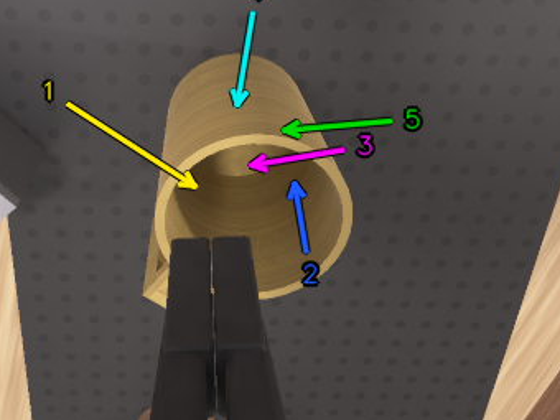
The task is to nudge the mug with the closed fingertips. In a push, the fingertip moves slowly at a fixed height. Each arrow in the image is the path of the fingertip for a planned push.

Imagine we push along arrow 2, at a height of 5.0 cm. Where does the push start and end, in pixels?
From [306, 251] to [294, 183]

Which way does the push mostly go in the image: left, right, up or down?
up

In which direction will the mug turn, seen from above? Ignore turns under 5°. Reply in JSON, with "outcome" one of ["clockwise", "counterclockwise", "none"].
{"outcome": "counterclockwise"}
